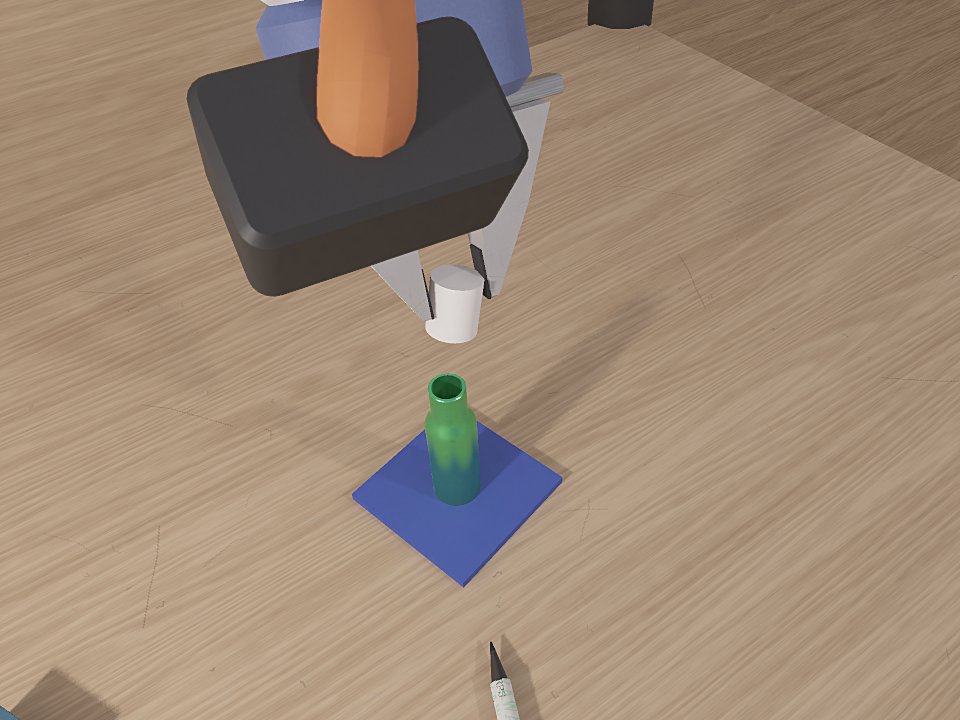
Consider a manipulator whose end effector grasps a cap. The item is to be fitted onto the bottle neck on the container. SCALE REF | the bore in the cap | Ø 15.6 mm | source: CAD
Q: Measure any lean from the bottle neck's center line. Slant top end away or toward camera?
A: toward

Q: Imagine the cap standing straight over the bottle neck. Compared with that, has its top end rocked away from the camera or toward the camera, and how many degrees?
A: Away from the camera, 12 degrees.

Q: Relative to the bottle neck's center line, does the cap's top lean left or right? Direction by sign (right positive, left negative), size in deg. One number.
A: 10

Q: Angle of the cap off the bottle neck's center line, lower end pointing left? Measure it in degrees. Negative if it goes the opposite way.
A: 10

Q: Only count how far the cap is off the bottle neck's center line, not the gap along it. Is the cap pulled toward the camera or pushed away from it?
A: pulled

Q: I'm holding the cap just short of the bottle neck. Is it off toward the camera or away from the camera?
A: It's off toward the camera.

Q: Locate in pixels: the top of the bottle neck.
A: [446, 387]

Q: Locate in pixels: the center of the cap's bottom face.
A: [451, 329]

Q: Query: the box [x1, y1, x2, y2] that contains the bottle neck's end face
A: [427, 372, 466, 401]

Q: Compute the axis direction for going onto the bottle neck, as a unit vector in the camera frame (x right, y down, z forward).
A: [0.04, 0.68, 0.73]

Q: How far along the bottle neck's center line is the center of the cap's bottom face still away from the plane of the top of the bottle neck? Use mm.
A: 32 mm

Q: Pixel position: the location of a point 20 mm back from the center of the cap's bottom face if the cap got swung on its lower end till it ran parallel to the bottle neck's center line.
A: [447, 287]
